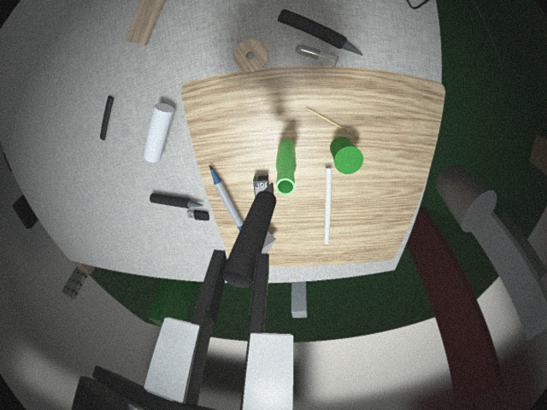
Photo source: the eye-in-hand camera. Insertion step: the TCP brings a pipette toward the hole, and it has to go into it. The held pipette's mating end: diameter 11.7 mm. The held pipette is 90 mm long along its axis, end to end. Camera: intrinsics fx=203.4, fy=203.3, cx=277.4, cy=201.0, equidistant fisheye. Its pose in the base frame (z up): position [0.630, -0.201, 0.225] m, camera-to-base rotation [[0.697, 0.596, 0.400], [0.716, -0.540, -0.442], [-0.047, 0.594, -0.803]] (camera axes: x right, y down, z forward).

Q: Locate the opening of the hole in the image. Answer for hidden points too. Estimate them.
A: (285, 186)
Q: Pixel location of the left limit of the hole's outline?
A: (277, 186)
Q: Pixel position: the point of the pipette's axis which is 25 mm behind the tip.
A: (265, 201)
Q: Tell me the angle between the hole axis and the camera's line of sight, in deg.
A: 32.4
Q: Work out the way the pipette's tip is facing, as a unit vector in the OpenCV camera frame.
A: [0.16, -0.57, 0.81]
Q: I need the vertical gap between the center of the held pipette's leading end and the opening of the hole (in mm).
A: 0.3
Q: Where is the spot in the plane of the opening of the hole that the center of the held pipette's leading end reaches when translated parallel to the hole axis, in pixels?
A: (272, 183)
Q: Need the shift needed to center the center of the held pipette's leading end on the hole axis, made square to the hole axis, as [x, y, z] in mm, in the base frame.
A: [9.6, 5.6, 0.0]
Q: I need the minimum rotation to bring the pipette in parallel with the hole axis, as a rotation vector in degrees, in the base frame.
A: [-4, 6, 0]
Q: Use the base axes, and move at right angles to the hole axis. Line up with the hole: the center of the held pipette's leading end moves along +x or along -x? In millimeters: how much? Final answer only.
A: 9.6 mm +x
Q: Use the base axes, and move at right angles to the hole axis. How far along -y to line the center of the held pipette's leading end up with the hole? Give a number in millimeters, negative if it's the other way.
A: -5.6
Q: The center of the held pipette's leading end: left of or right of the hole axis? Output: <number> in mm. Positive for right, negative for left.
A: -10.9
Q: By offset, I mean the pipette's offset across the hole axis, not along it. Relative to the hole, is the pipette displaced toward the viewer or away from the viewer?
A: Toward the viewer
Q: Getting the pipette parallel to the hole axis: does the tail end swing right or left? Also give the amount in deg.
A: 6.8 degrees right
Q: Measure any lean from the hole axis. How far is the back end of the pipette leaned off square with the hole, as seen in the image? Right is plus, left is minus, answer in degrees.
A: -6.8°
